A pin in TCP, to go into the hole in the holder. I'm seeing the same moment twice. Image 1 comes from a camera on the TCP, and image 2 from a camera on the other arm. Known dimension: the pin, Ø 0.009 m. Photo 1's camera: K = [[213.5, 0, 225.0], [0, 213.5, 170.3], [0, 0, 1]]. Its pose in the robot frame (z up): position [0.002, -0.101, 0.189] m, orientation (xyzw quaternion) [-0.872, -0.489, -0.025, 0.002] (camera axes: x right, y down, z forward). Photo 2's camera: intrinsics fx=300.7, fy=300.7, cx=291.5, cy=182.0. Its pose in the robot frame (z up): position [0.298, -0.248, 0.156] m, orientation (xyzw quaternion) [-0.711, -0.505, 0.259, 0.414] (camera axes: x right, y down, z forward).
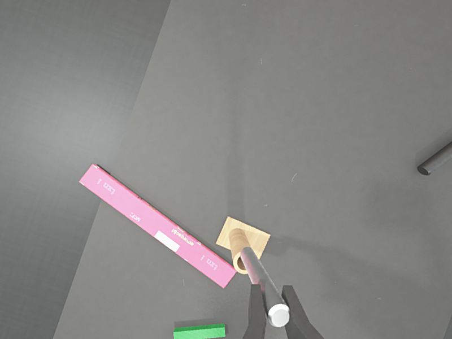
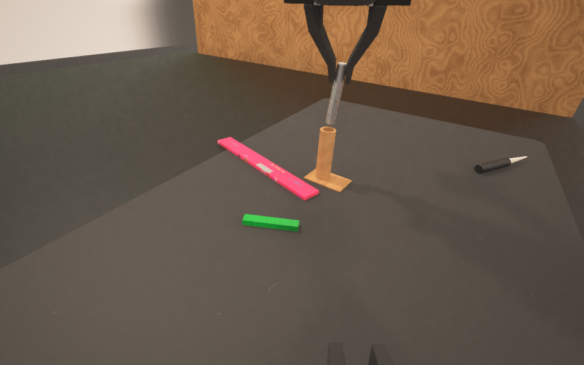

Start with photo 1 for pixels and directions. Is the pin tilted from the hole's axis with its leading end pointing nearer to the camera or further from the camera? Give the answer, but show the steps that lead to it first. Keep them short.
If it were straight, the pin would be seen about 24° from end-on
It's seen about 27° from end-on
Its rear end leans 27 - 24 = 3° further from the camera, so its leading end points nearer to the camera
Answer: nearer
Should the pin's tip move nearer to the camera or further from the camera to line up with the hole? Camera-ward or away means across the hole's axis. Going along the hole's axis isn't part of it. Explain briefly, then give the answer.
Photo 1: leading end at (246, 253), hole at (245, 262)
Photo 2: leading end at (329, 123), hole at (328, 129)
Let g be the gap along the axis, d the offset away from photo 1's camera, and s the offset to the right in photo 1
s ≈ 2.9 mm
In photo 1 it looks -4.8 mm out along the axis: 0.43 g + 0.9 d - 0.02 s = -4.8
In photo 2 it looks 5.7 mm out along the axis: 0.93 g - 0.35 d + 0.1 s = 5.7
Solving: g = 3.2 mm, d = -6.8 mm
Answer: further
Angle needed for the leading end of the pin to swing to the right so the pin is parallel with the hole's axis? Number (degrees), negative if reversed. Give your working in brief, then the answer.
Leading end at (246, 253)
50 mm back along its center line: (275, 308)
If it were straight, that would be at (265, 304)
The difference has a component of 8.7 px to the right
At about 2.51 px/mm, that's 8.7 / 2.51 = 3.5 mm
Its rear end leans asin(3.5 / 50) = 4° that way, so its leading end points to the left
Answer: 4
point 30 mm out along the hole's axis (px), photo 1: (253, 289)
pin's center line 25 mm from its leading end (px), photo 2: (335, 97)
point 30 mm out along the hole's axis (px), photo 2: (332, 97)
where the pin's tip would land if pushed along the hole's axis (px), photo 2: (329, 126)
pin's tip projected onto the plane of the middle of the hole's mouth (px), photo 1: (246, 251)
